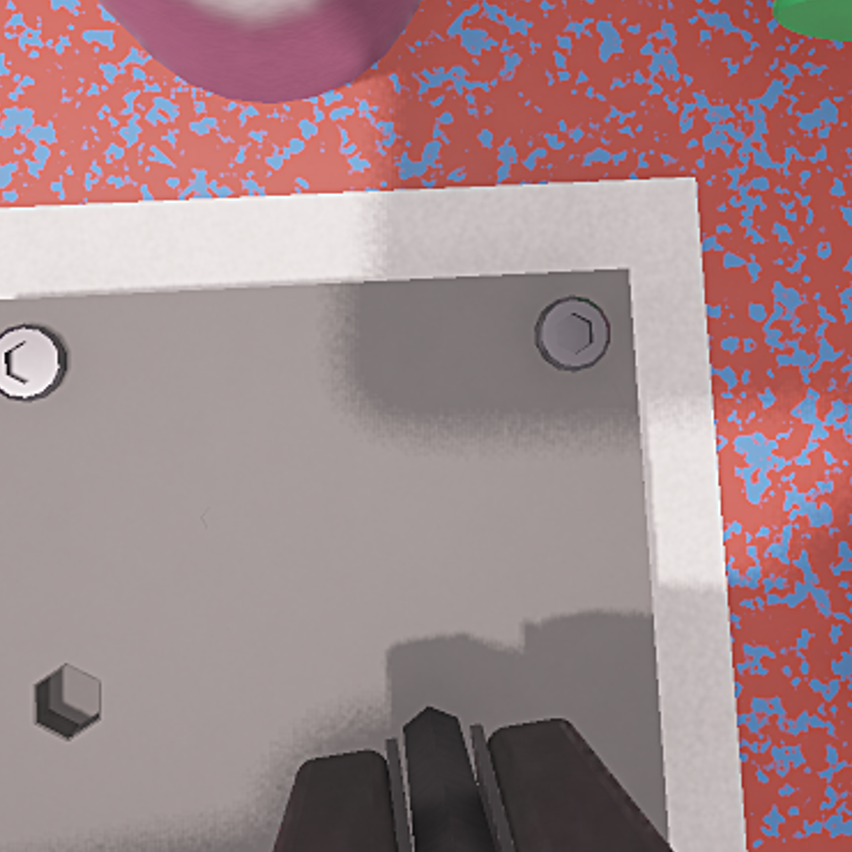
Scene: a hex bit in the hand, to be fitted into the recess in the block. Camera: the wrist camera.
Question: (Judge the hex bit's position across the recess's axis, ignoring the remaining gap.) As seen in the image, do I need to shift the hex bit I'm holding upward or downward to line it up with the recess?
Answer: upward
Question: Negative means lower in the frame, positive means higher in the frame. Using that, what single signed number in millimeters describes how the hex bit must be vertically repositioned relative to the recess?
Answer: +3.3 mm
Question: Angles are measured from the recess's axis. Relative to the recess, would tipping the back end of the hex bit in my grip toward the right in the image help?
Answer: Yes
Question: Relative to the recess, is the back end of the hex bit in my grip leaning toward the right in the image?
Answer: No
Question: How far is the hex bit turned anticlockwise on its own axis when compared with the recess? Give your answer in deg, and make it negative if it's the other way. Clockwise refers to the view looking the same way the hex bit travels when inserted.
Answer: 5
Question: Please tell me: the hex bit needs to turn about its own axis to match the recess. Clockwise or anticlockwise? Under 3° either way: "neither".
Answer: Clockwise
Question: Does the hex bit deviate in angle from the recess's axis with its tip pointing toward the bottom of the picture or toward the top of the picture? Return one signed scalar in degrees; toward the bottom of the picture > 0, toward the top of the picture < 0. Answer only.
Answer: 1
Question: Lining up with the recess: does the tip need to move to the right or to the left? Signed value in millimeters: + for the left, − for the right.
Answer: 30.1
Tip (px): [432, 737]
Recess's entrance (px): [67, 702]
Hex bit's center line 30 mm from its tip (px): [448, 823]
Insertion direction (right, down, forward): [-0.08, 0.13, 0.99]
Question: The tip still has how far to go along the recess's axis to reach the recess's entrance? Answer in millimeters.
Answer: Hard to tell from nearly end-on: about 0 to 11 mm. A side view would settle it.
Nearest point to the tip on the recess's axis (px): [66, 702]
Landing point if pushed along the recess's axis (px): [432, 737]
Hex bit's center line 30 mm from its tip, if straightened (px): [461, 828]
